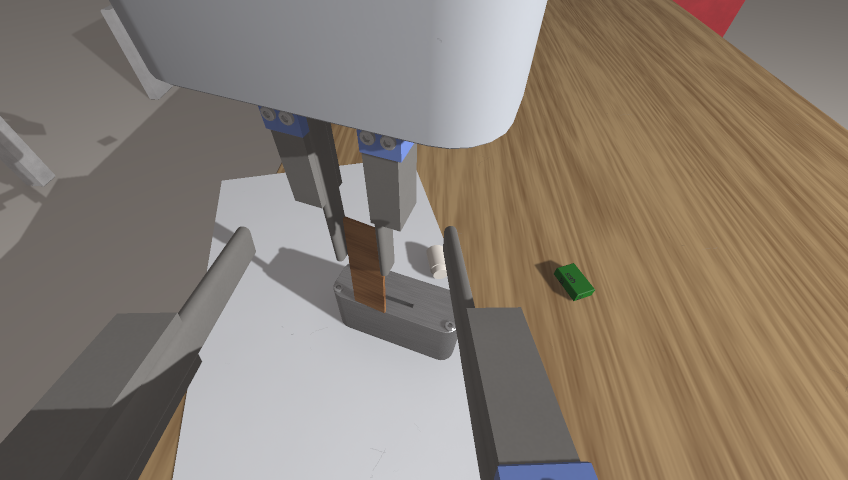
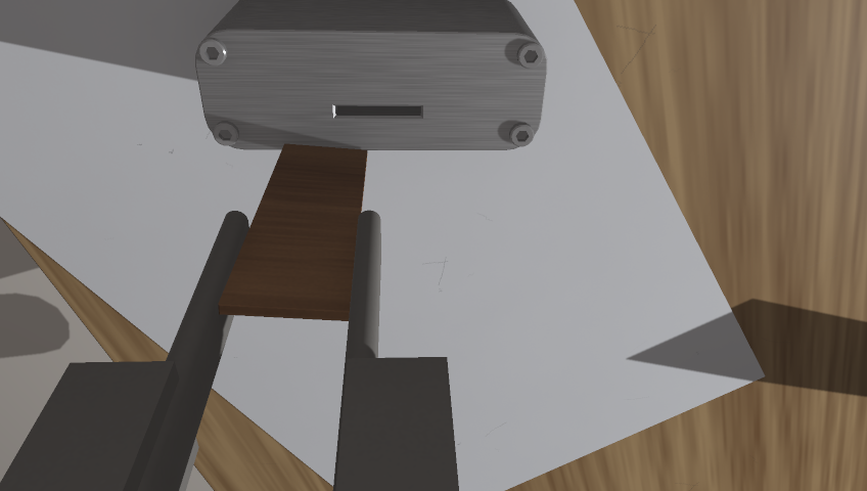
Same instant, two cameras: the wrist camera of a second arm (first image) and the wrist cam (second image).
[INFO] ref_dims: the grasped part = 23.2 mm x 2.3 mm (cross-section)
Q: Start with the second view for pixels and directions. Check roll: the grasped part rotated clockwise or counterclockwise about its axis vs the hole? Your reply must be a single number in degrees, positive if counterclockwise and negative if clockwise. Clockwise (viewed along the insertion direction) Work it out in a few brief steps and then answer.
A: Across its tip, its midline runs from (284, 147) to (367, 153)
Matched to the hole, that would run from (284, 150) to (367, 150)
So it's rolled about 5° clockwise
Answer: -5

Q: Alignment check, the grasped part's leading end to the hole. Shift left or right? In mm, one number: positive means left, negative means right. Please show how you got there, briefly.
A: Tip at (326, 150), hole at (378, 111)
Gap along the axis ≈ 0.9 mm
Pushed straight in, it lands at (326, 149)
Its miss has a component of 45.7 px left
Scale that way ≈ 3.61 px/mm
Offset = 45.7 / 3.61 = 12.7 mm
Answer: -12.7

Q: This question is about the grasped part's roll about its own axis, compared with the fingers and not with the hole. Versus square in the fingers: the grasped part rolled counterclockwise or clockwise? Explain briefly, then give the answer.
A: Across its tip, its midline runs from (284, 147) to (367, 153)
Square in the fingers, that would run from (284, 150) to (367, 150)
So it's rolled about 5° clockwise
Answer: clockwise

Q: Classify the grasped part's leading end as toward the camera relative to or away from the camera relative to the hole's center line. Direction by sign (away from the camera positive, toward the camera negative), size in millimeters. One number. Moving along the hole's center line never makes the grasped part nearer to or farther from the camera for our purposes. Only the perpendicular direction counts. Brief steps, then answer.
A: The second view: tip at (326, 150), hole at (378, 111)
The first view: tip at (370, 305), hole at (397, 300)
Let g be the gap along the axis, d the offset away from the second view's camera, and s the offset to the right in the second view
s ≈ -12.7 mm
In the second view it looks 11.9 mm out along the axis: 0.37 g + 0.93 d + 0.09 s = 11.9
In the first view it looks -2.9 mm out along the axis: 0.53 g - 0.69 d - 0.49 s = -2.9
Solving: g = 0.7 mm, d = 13.8 mm
Answer: 13.8

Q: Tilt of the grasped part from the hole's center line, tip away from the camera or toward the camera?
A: away

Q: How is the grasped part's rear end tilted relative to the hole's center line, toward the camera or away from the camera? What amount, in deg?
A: toward, 3°
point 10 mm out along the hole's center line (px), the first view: (396, 292)
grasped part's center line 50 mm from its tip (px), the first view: (365, 257)
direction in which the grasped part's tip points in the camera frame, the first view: [-0.05, 0.69, 0.72]
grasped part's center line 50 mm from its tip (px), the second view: (303, 238)
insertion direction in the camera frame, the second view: [-0.05, -0.54, 0.84]
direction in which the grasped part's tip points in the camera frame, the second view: [-0.05, -0.50, 0.86]
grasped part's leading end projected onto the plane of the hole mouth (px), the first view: (370, 306)

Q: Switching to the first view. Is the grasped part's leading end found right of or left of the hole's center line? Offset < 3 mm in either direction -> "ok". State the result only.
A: left

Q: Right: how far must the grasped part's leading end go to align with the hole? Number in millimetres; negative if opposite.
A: 18.5
